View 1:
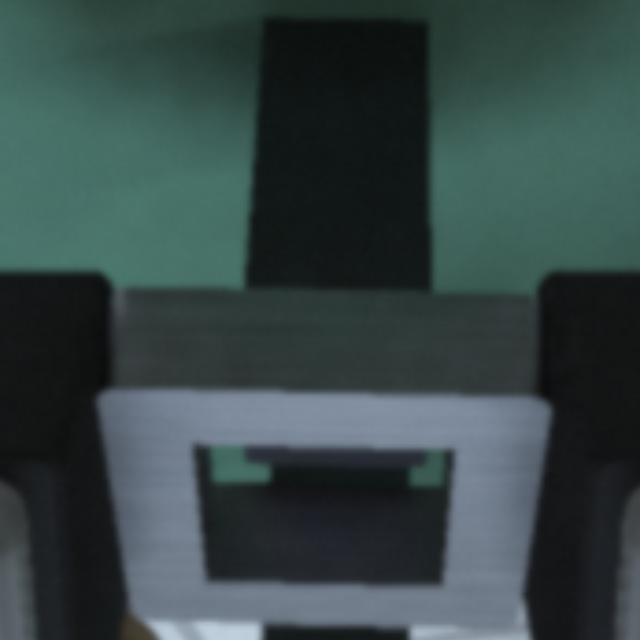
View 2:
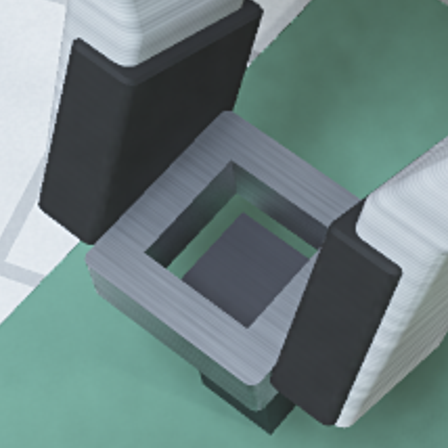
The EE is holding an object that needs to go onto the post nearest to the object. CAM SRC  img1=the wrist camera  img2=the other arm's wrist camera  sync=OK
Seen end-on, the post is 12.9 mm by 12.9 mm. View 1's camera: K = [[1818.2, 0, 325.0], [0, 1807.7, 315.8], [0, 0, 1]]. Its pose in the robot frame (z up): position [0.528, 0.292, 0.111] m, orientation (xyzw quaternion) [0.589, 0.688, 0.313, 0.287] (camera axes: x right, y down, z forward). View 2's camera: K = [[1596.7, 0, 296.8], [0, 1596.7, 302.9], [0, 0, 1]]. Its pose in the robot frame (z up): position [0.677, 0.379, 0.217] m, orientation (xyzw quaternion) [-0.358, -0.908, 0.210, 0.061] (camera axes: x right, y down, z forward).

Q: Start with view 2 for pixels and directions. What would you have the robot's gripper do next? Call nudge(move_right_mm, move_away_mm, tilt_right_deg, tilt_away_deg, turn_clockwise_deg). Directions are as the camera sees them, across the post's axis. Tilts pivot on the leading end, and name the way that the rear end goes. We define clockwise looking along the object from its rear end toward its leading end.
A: nudge(0.6, -0.3, 0, 0, 0)
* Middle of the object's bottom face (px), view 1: (327, 416)
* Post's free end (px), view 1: (335, 412)
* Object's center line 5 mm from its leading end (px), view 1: (325, 475)
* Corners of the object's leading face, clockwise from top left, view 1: (109, 282), (545, 290), (512, 529), (143, 521)
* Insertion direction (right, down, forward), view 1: [0.03, -0.77, 0.64]
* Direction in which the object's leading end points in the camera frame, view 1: [0.03, -0.77, 0.64]
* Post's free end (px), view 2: (249, 274)
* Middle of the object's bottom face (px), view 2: (244, 273)
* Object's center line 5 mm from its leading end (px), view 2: (241, 255)
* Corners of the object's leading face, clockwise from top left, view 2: (231, 141), (397, 256), (258, 416), (91, 290)
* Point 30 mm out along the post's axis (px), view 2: (230, 153)
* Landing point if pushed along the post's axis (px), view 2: (244, 273)
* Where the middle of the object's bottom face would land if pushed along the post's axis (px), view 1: (327, 414)
